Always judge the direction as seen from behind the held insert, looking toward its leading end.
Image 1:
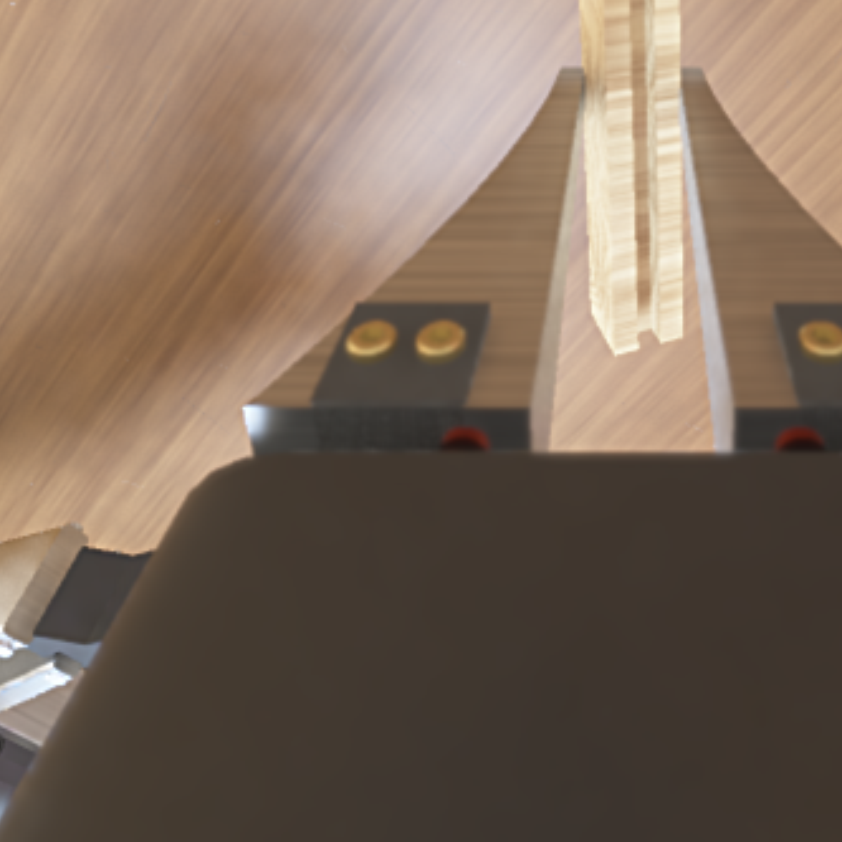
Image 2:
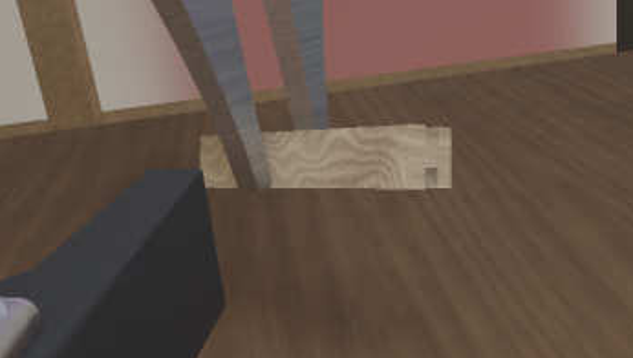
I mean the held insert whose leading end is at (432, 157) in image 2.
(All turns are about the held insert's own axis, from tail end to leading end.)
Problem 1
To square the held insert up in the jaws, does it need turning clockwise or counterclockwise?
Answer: Clockwise
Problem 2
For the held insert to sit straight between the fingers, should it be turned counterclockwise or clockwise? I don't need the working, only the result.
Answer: Clockwise
